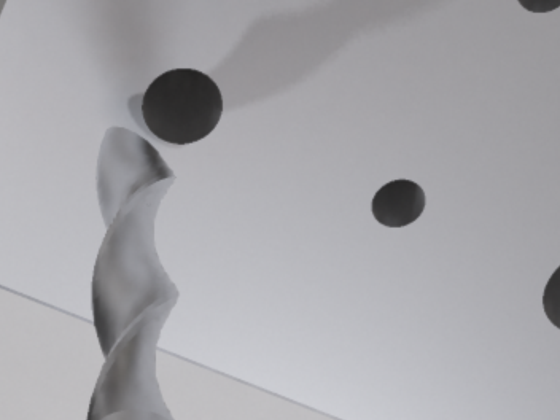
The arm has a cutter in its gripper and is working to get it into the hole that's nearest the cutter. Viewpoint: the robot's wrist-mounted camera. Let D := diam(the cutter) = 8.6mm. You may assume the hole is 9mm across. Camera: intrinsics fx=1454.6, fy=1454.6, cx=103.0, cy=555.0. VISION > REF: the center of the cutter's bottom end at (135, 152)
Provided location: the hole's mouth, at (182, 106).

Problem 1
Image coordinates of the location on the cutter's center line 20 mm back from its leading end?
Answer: (135, 255)
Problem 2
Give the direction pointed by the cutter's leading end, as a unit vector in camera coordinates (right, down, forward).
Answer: [0.02, -0.71, 0.70]
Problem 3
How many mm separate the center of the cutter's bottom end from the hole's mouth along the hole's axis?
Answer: 4.0 mm
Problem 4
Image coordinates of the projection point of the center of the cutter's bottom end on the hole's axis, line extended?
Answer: (183, 123)
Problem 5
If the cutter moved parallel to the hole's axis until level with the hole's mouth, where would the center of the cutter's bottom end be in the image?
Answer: (135, 136)
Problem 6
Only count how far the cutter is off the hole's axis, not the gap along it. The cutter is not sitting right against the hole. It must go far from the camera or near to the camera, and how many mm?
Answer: Near to the camera, by 3.1 mm.
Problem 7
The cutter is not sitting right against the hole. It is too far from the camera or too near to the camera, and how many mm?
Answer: Too far from the camera, by 3.1 mm.
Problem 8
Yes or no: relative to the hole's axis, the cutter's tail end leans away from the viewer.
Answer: yes
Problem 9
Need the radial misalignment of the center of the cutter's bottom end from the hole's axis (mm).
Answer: 6.2
